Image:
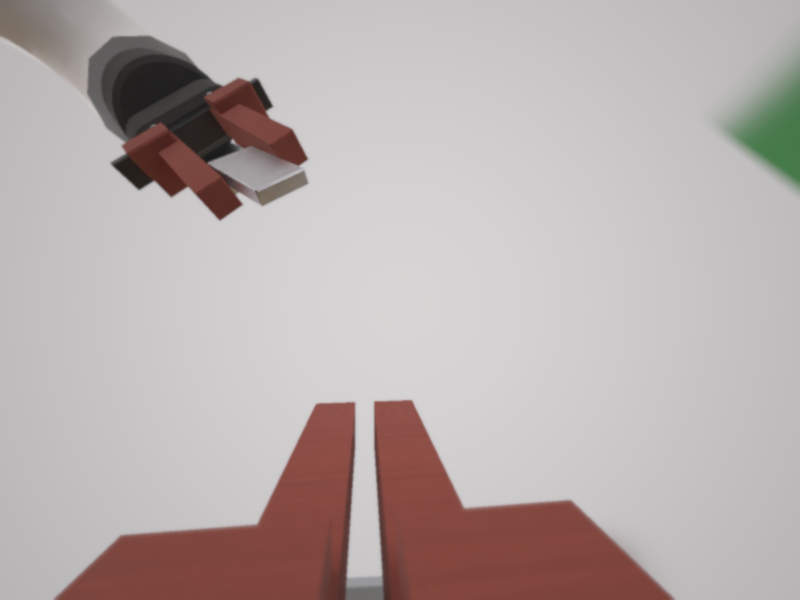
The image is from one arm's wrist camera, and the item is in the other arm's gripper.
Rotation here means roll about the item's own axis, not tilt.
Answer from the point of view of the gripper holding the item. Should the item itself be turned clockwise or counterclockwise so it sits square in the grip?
clockwise
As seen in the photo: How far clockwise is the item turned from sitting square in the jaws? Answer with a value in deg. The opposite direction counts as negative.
12
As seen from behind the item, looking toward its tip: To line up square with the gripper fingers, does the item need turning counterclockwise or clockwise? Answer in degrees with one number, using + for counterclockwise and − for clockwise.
-12
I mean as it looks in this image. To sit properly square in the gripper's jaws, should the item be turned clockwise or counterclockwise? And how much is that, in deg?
counterclockwise, 12°
